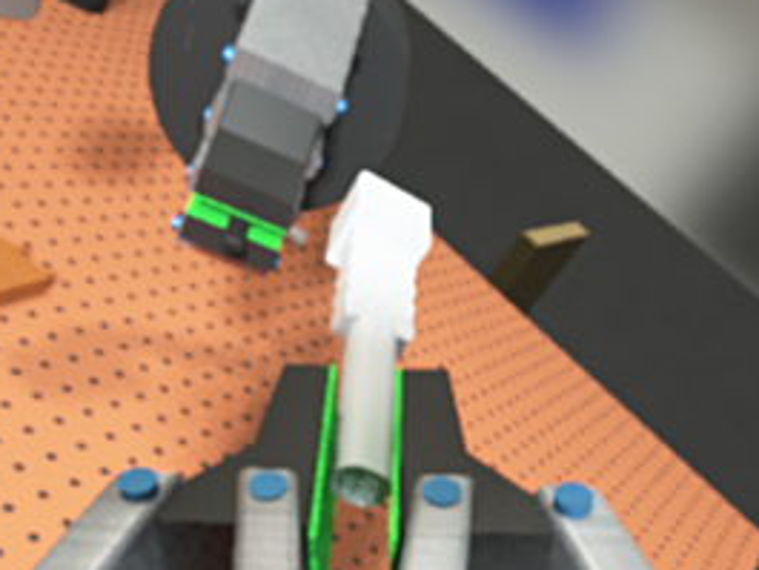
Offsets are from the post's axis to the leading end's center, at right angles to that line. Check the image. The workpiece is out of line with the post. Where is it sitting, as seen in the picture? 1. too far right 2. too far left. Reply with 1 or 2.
1
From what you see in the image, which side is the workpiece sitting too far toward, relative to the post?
The right
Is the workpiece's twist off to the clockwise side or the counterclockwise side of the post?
clockwise
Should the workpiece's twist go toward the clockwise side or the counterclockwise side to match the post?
counterclockwise
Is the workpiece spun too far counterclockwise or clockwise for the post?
Clockwise
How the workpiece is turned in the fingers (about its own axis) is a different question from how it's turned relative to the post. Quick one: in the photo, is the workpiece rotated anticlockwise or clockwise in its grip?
It's rotated clockwise in its grip.
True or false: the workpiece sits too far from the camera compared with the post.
False
